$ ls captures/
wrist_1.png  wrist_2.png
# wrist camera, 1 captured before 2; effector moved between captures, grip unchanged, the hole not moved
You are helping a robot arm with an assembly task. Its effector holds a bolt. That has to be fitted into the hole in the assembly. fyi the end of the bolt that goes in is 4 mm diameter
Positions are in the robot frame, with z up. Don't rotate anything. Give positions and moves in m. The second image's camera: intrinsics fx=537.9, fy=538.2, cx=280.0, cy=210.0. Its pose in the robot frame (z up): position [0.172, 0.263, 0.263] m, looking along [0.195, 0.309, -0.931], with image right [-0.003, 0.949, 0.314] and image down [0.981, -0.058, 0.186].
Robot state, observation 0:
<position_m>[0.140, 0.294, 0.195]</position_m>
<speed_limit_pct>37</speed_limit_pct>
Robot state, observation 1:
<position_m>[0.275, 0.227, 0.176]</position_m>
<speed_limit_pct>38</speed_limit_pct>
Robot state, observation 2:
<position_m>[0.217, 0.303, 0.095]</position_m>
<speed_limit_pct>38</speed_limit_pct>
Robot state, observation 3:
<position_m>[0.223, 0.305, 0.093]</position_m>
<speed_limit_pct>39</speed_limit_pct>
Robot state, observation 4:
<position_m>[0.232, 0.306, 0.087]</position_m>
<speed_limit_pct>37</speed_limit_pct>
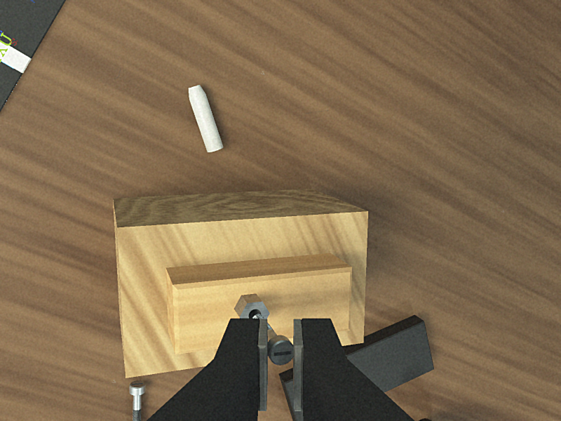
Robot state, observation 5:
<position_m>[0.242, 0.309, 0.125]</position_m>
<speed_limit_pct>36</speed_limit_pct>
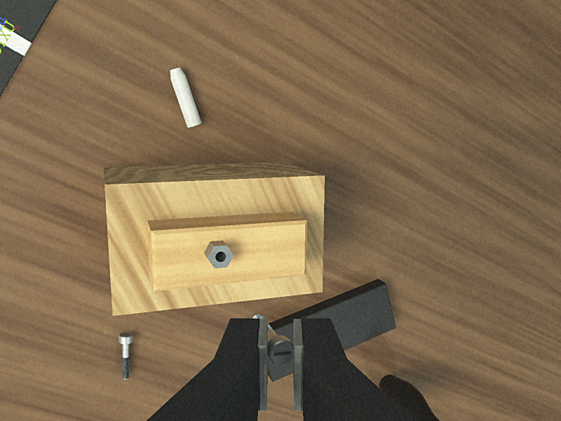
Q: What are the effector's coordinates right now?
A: [0.242, 0.309, 0.125]
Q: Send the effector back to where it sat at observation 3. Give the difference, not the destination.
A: [-0.019, -0.004, -0.032]
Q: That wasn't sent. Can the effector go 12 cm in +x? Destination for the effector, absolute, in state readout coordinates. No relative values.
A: [0.362, 0.309, 0.125]
